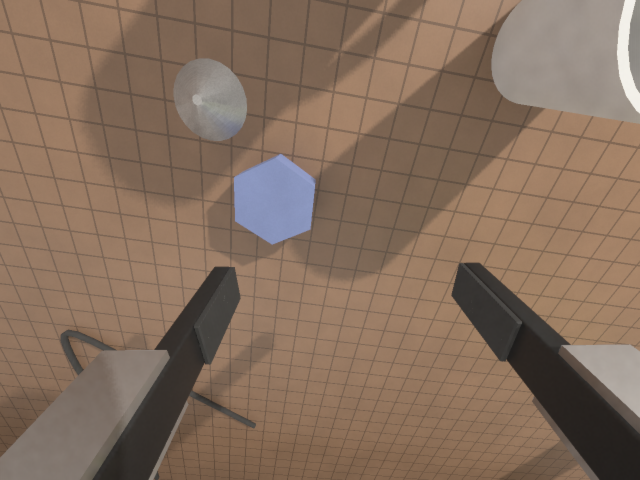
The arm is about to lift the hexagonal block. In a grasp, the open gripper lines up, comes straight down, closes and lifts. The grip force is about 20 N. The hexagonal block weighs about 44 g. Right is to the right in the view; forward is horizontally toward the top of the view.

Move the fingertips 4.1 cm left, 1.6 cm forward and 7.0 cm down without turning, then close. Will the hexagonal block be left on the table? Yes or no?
No

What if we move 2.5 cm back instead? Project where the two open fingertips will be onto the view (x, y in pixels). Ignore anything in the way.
[245, 324] and [442, 321]

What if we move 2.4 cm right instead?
[290, 282] and [507, 279]

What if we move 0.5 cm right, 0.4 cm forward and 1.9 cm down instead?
[257, 255] and [448, 252]

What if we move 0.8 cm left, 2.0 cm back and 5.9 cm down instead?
[256, 257] and [396, 255]

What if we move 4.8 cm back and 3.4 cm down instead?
[263, 312] and [413, 310]

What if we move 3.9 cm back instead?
[248, 344] and [437, 342]

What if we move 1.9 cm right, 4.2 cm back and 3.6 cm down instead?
[291, 304] and [441, 302]

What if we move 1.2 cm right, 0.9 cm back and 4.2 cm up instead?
[238, 381] and [547, 378]
